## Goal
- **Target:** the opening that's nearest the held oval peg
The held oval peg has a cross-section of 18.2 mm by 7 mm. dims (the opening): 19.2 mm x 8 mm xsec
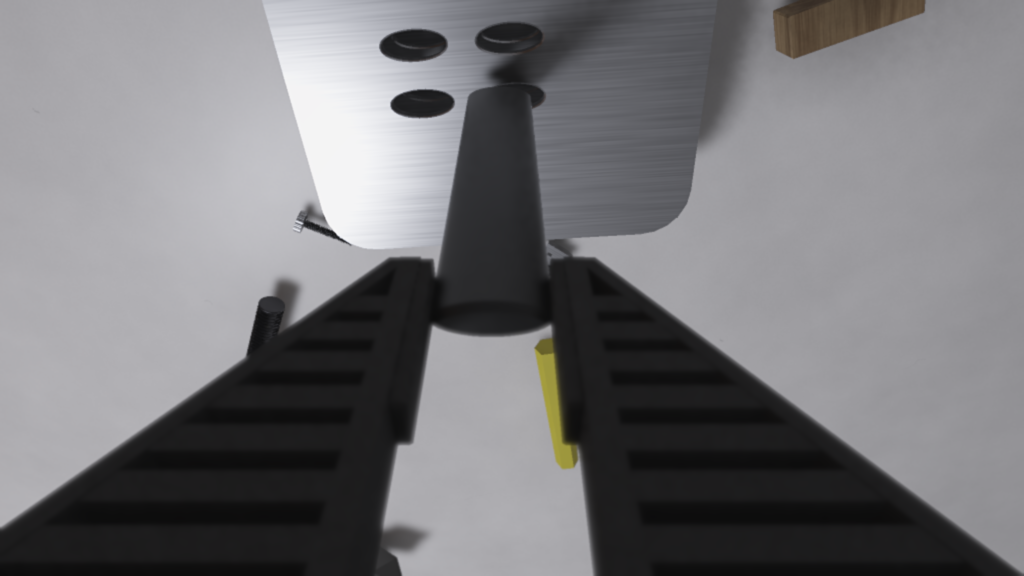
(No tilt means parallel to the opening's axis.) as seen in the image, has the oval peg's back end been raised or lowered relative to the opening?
it's been lowered.
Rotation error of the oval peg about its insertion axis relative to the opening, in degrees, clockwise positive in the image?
+4
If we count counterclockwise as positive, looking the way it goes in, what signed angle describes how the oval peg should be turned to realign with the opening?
4°
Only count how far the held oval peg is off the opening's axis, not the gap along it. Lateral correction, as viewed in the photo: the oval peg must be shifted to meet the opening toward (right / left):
Right
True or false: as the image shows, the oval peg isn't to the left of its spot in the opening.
False
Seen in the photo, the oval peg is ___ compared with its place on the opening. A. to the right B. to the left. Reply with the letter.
B
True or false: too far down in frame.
False
